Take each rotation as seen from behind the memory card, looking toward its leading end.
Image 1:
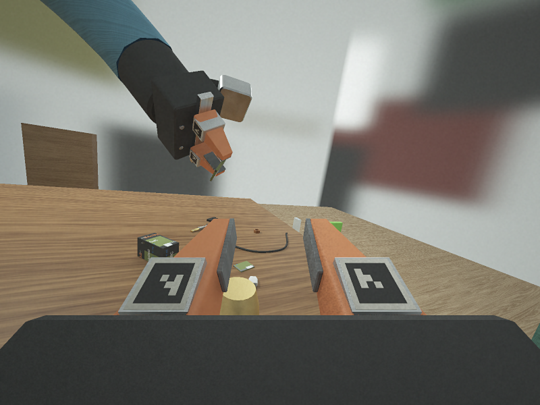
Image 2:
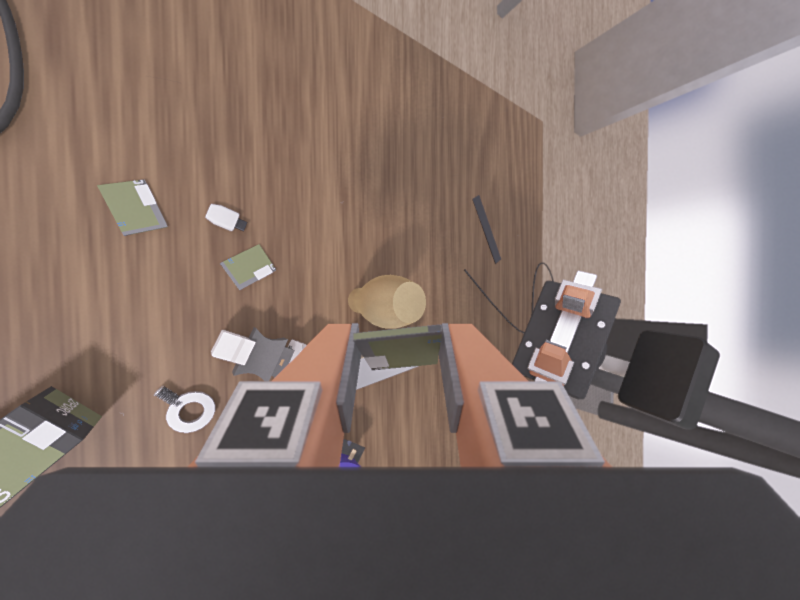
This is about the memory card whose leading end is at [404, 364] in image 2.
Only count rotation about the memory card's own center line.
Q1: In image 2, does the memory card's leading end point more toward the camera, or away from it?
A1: Away

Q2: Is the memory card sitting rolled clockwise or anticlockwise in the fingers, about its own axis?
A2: Anticlockwise
